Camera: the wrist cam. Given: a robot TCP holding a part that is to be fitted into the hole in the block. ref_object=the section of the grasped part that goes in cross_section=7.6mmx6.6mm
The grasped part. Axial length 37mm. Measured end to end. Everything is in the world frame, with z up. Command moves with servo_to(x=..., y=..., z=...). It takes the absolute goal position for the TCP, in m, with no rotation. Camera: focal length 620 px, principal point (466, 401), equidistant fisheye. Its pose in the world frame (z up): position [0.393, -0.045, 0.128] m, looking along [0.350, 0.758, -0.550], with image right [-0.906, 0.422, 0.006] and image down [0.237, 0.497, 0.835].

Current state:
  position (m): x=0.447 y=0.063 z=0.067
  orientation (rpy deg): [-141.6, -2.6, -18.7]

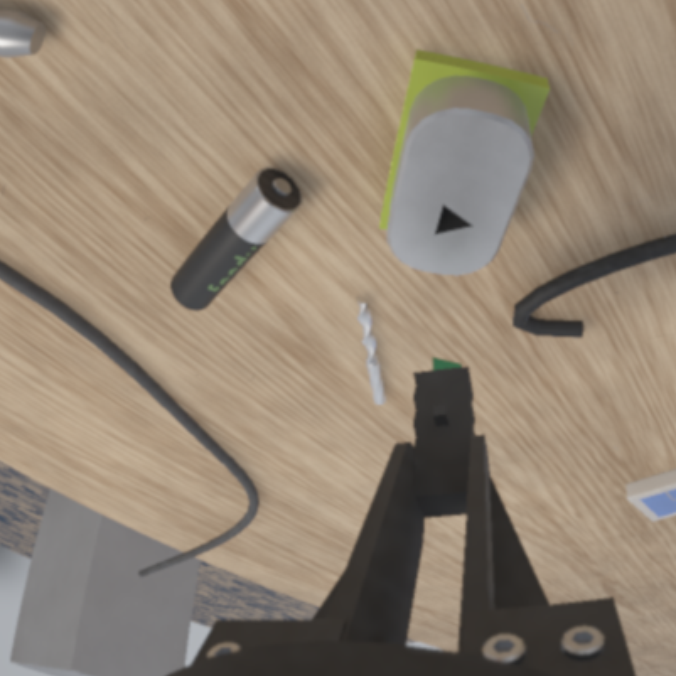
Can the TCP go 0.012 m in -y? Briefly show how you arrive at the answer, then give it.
Now at x=0.447 y=0.063 z=0.067
Move by x=0.000 y=-0.012 z=0.000
x: 0.447 + 0.000 = 0.447
y: 0.063 - 0.012 = 0.051
z: 0.067 + 0.000 = 0.067
Answer: servo_to(x=0.447, y=0.051, z=0.067)
